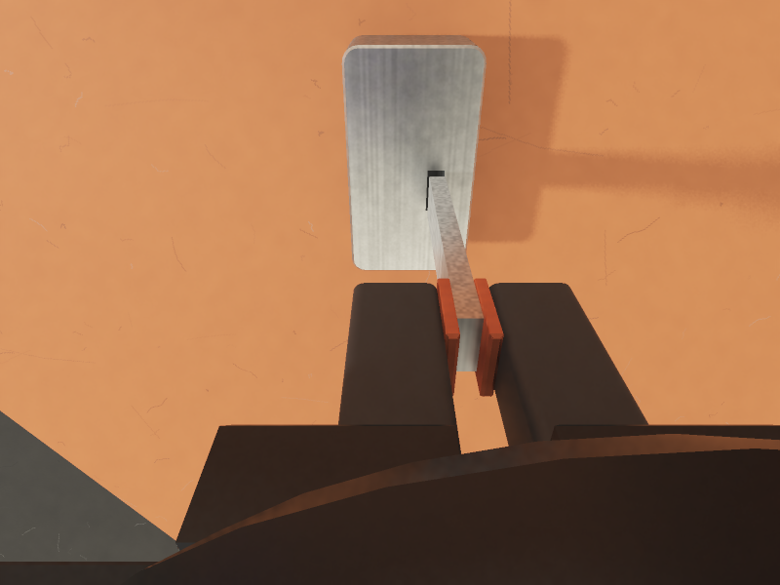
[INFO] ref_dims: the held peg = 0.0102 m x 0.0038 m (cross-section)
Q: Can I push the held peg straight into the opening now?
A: Yes. It's lined up and straight, so push it straight in.
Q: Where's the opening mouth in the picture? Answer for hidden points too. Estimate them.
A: (435, 191)
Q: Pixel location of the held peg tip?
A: (436, 196)
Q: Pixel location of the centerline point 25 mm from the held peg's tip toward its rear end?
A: (446, 245)
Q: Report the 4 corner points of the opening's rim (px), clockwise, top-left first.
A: (427, 170), (444, 170), (442, 210), (425, 210)
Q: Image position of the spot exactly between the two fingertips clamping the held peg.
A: (458, 307)
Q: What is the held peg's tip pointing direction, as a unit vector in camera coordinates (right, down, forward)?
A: [0.00, -0.56, 0.83]
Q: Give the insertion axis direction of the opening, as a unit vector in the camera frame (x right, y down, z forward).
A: [0.00, -0.56, 0.83]
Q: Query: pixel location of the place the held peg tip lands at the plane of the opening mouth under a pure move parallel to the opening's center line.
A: (435, 191)
